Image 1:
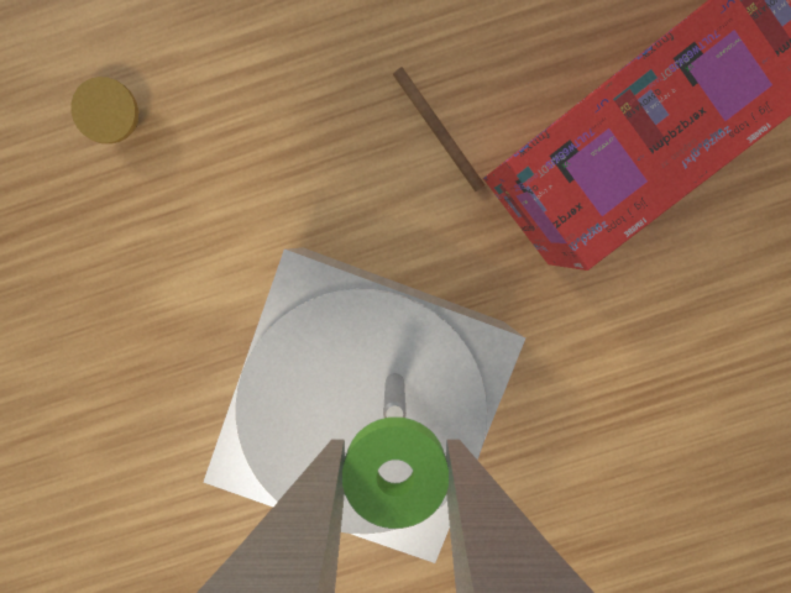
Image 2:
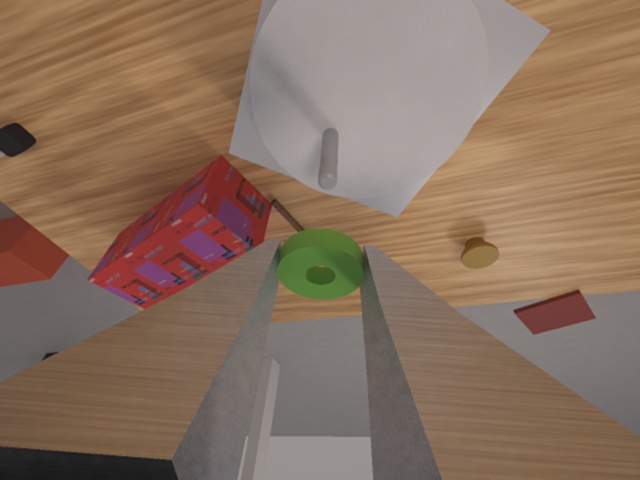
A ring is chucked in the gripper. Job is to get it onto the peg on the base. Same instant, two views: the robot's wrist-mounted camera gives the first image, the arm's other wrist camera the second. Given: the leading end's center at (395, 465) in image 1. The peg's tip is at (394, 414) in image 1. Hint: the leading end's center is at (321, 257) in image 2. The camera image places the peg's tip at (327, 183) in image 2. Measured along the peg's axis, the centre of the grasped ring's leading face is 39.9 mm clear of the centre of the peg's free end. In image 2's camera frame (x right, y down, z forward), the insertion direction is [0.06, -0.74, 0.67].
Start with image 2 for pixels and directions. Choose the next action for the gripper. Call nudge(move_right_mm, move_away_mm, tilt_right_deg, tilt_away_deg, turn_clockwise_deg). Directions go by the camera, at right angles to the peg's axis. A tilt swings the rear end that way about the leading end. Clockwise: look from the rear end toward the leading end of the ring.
nudge(0.3, 0.1, 0, 0, 0)
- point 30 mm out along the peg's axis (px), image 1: (394, 449)
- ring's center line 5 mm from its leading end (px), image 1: (395, 474)
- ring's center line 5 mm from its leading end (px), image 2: (320, 269)
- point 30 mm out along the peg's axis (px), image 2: (323, 235)
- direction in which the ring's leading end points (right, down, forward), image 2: [0.06, -0.74, 0.67]
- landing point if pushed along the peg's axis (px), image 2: (326, 183)
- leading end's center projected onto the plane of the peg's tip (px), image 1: (395, 414)
